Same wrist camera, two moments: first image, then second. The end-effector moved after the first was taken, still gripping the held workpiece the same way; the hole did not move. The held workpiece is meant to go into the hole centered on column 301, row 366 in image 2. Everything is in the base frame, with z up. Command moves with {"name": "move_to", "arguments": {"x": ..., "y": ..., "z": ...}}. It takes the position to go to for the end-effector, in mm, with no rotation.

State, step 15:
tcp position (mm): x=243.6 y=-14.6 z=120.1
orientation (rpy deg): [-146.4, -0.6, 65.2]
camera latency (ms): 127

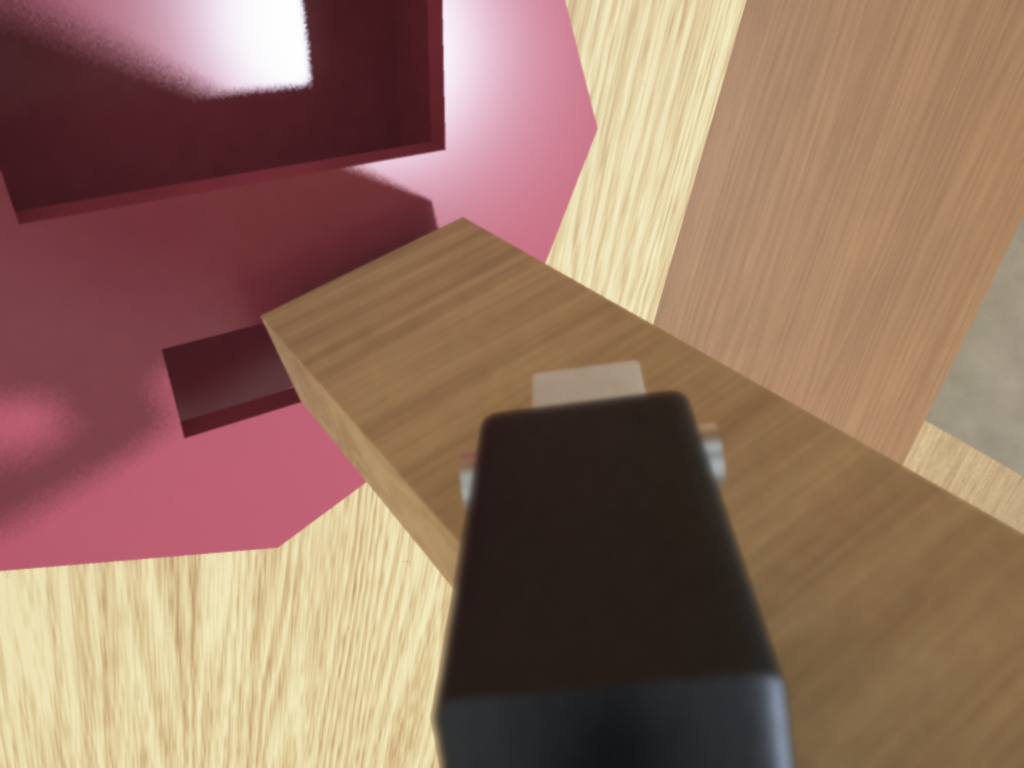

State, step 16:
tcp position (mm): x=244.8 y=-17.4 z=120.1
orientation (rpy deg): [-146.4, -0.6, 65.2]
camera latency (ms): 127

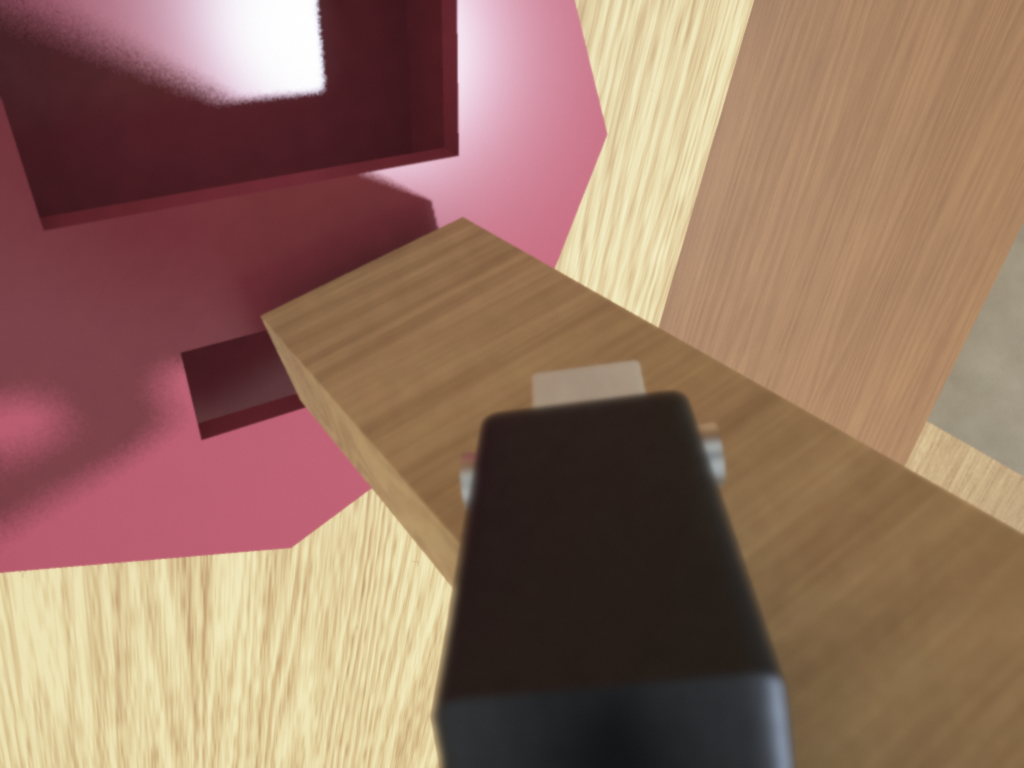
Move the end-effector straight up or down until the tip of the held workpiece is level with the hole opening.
{"name": "move_to", "arguments": {"x": 244.8, "y": -17.4, "z": 112.7}}

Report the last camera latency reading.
127 ms
